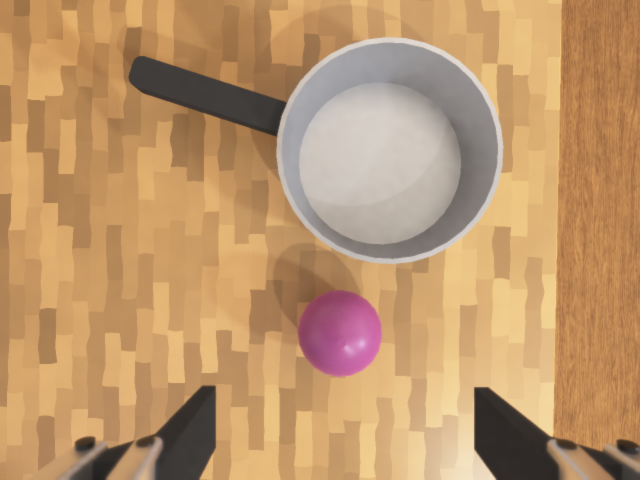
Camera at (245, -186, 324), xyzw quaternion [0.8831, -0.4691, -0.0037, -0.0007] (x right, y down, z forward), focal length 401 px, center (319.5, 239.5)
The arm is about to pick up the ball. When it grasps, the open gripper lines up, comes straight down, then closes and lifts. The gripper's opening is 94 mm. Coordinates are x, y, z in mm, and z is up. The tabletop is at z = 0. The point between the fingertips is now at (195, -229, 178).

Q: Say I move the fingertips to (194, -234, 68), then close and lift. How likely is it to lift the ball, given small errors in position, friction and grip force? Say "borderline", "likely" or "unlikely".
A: unlikely

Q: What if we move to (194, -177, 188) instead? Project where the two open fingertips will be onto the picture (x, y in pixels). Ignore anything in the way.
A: (80, 347) and (356, 348)

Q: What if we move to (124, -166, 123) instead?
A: (63, 414) and (249, 415)
